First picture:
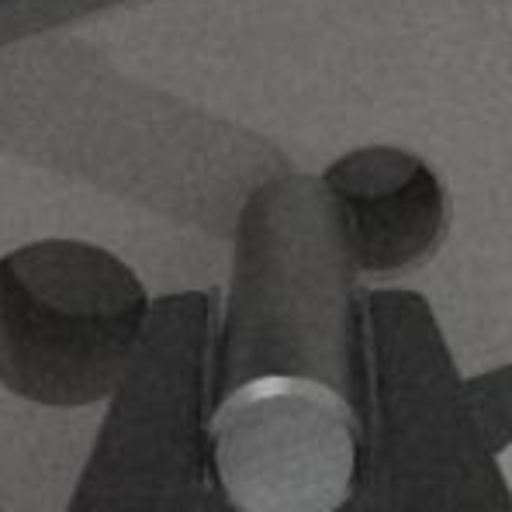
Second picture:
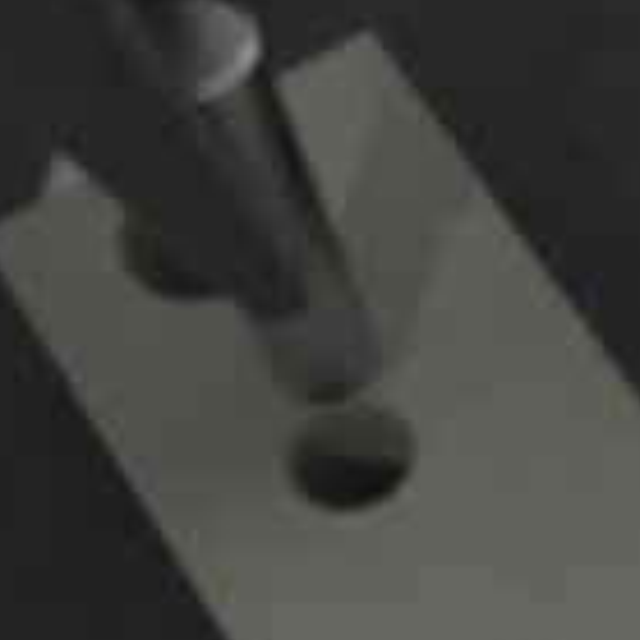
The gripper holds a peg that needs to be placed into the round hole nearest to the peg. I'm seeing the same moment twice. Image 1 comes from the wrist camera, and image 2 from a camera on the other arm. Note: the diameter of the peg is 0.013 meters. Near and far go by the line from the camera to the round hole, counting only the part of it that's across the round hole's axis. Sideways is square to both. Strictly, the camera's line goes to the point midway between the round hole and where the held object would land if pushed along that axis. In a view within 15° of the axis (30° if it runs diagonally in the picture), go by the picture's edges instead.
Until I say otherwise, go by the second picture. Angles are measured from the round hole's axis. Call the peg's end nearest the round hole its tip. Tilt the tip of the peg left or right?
Right
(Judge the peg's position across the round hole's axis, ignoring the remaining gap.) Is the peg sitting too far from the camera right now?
Yes
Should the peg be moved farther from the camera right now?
No
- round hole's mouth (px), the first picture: (377, 212)
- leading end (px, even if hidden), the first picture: (297, 227)
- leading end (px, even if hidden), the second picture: (328, 363)
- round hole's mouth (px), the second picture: (348, 452)
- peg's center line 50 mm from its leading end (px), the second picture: (194, 60)
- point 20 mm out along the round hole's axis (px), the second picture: (300, 357)
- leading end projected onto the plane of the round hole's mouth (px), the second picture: (340, 388)
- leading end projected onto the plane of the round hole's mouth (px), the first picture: (297, 210)
